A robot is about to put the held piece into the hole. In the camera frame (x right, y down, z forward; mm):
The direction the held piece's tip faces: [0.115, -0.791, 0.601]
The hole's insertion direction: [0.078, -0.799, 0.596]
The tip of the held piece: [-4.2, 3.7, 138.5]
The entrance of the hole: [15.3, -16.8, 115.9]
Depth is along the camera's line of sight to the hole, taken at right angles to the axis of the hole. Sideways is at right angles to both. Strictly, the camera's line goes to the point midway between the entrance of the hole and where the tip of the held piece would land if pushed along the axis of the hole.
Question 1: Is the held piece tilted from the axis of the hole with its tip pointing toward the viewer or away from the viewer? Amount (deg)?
0°
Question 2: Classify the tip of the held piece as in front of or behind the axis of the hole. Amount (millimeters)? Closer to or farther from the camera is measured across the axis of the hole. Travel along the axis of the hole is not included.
31 mm behind
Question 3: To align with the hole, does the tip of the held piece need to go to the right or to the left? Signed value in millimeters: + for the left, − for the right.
-19
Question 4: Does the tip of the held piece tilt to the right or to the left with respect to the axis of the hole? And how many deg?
2° right
